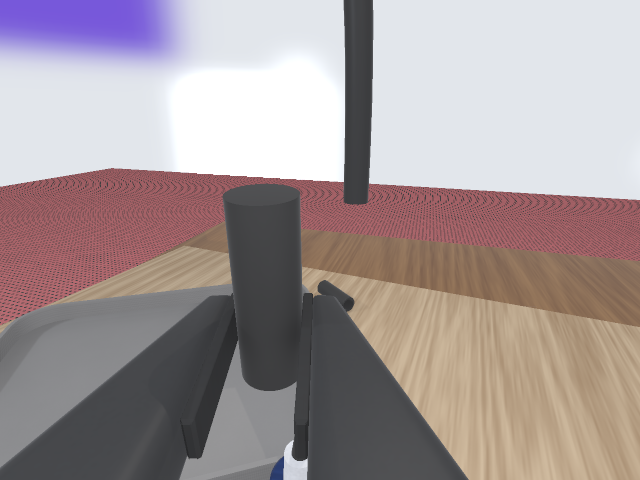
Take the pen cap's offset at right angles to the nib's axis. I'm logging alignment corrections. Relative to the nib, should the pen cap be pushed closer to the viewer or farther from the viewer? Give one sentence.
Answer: It should be pushed closer to the viewer.
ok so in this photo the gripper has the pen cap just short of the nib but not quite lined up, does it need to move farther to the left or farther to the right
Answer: farther to the right
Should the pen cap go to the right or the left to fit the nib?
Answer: It should go to the right.
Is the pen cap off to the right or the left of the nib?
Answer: It's off to the left.
